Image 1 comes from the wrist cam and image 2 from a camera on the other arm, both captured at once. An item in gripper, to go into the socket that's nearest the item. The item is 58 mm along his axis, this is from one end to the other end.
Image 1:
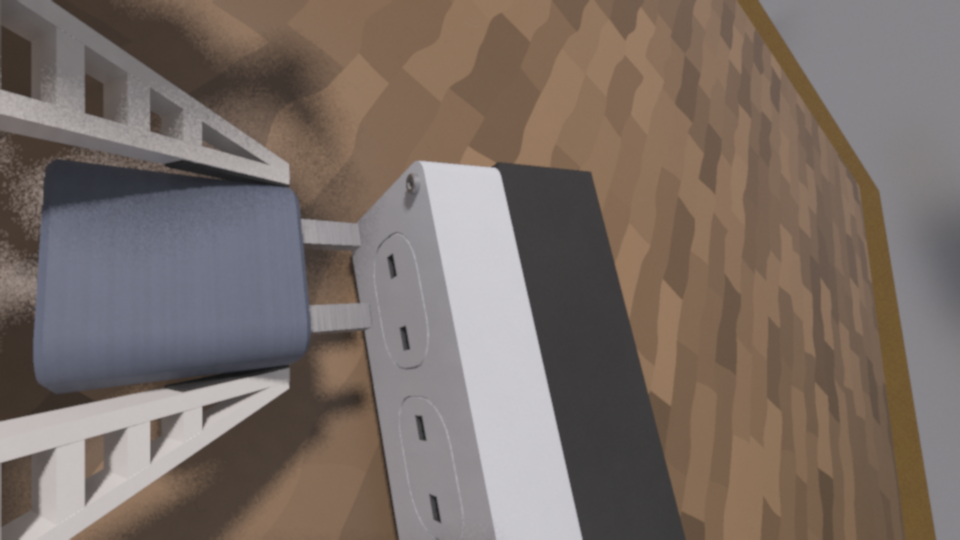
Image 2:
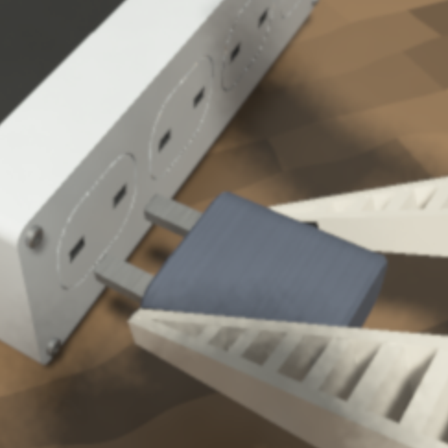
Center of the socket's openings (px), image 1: (398, 301)
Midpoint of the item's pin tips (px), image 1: (363, 276)
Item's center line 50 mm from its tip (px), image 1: (109, 276)
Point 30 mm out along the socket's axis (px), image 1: (290, 315)
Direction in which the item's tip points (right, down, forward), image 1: [0.77, 0.00, 0.64]
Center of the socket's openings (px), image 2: (99, 221)
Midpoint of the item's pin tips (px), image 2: (125, 235)
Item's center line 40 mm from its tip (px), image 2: (270, 304)
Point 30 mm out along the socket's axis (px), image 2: (197, 266)
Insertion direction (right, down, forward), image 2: [-0.83, -0.39, 0.41]
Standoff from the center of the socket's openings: 12.7 mm
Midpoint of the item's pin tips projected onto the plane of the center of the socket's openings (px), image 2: (83, 215)
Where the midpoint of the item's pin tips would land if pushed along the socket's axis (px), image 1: (407, 272)

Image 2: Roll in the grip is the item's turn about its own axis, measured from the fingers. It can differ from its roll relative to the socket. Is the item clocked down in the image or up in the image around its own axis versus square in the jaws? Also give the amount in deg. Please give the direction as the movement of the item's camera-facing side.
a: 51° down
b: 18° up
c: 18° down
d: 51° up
c

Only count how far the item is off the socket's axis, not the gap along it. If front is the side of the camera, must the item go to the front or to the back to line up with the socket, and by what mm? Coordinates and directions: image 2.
To the back, 11.7 mm.

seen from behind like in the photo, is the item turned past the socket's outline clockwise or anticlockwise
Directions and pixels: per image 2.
anticlockwise

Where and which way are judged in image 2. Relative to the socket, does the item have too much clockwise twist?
No.

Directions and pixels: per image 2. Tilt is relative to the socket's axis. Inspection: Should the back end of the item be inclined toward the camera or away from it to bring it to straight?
The back end should be inclined 6° away from the camera.

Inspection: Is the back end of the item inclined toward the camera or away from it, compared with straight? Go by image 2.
The back end is inclined 6° toward the camera.

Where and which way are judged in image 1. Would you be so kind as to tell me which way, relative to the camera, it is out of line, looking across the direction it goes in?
Toward the camera

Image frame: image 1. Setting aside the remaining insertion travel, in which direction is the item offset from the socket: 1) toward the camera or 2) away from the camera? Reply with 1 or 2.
1

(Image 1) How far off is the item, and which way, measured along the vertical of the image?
8.3 mm toward the top

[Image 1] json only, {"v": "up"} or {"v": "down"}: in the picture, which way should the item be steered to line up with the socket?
{"v": "down"}

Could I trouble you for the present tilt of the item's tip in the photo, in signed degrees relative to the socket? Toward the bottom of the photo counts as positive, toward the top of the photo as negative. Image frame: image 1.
+5°

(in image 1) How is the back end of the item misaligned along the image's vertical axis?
Tilted up
